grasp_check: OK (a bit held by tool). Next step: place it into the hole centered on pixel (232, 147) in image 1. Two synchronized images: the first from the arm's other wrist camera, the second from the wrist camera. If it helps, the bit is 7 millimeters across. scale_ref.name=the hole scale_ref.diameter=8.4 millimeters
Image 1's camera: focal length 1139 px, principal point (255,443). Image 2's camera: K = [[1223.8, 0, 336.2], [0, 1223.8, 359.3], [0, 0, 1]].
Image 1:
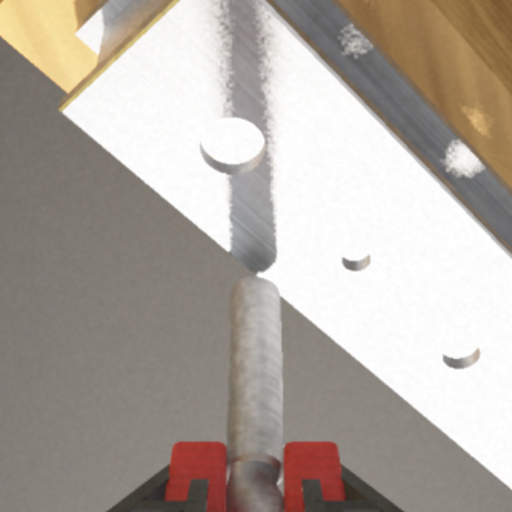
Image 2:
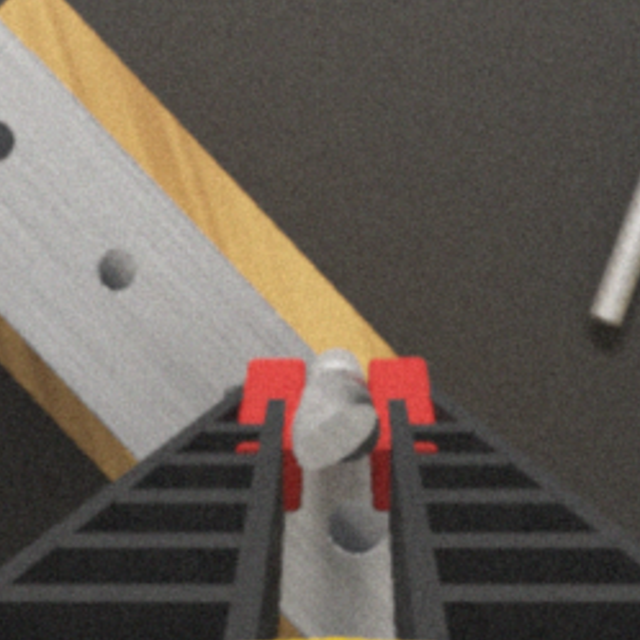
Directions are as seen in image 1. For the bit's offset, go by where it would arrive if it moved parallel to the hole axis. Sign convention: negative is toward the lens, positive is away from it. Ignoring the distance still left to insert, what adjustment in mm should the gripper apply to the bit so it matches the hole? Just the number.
-21.6

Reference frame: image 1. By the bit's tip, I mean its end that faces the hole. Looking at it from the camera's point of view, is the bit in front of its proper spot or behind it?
behind

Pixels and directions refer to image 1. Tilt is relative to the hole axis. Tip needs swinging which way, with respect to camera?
Toward the camera.

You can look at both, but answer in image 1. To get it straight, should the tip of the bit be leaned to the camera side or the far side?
Lean it 2.2° to the camera side.

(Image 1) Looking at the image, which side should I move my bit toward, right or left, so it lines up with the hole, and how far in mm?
Left, 3.4 mm

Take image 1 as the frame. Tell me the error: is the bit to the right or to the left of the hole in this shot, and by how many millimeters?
To the right, 3.4 millimeters
